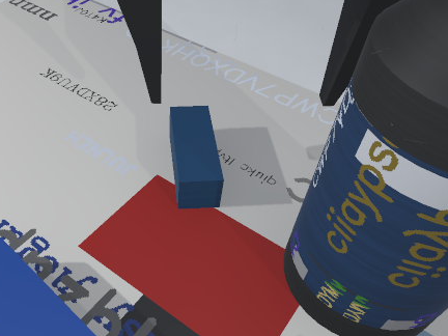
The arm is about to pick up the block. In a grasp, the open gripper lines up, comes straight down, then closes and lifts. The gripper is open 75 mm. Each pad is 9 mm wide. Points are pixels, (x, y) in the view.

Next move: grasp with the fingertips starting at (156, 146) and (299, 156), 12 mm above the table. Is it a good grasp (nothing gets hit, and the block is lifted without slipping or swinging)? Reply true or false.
true
